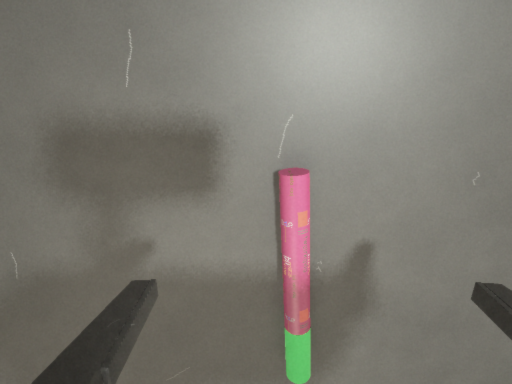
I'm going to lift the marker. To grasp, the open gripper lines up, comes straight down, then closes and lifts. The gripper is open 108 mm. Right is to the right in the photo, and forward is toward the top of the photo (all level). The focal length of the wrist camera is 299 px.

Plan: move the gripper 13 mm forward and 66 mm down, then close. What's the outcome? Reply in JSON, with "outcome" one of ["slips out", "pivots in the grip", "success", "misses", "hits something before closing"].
{"outcome": "success"}

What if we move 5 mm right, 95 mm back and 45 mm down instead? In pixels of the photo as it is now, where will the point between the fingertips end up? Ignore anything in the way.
(299, 375)
